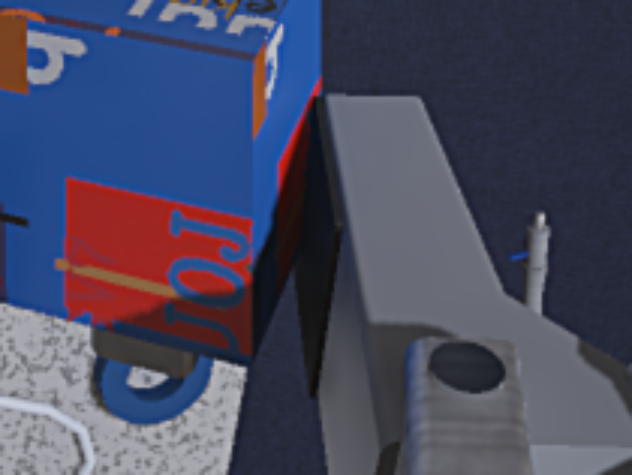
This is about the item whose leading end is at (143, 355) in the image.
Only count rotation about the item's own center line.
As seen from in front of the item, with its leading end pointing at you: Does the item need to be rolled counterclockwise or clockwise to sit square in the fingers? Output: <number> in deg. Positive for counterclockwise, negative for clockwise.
-19
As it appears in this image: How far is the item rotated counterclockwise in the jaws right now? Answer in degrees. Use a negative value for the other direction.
-19
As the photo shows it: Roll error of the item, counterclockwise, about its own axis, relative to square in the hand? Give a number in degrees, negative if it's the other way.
-19
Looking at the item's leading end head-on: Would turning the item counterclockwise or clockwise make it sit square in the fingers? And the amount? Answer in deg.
clockwise, 19 degrees
